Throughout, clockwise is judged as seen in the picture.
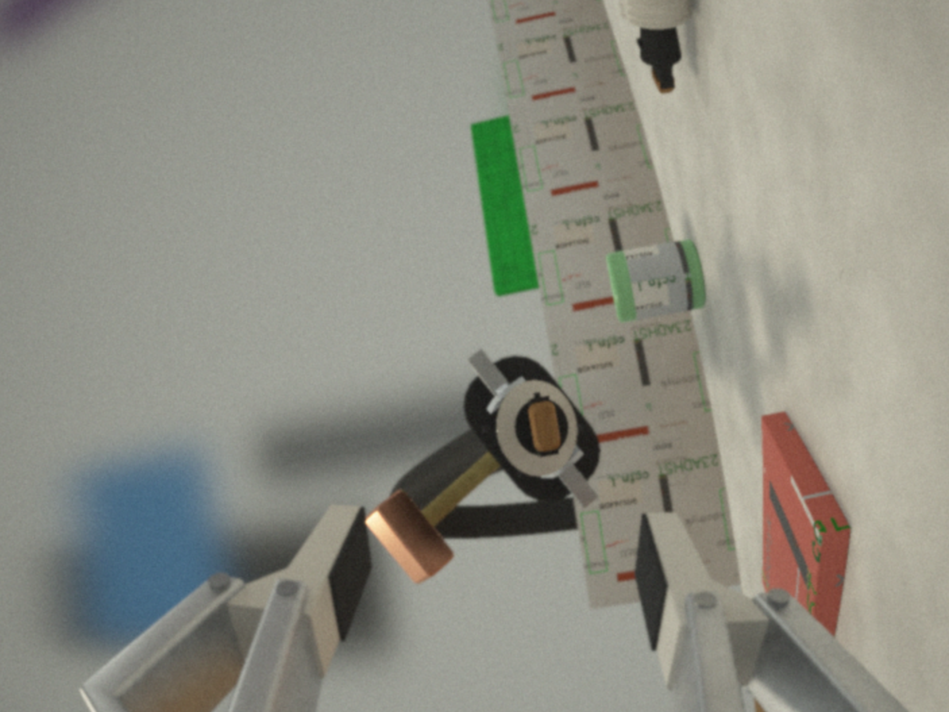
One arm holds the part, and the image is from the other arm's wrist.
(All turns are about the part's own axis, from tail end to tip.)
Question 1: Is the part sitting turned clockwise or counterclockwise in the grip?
clockwise
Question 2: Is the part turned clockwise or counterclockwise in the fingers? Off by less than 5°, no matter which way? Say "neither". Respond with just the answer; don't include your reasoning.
clockwise
